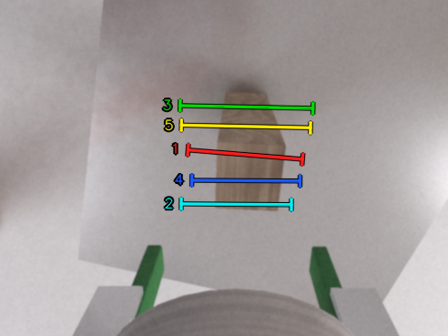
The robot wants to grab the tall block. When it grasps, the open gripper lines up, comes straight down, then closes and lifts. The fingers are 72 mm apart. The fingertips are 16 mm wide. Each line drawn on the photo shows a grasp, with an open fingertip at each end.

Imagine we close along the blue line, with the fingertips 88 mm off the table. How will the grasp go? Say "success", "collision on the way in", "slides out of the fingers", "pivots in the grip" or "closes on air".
success
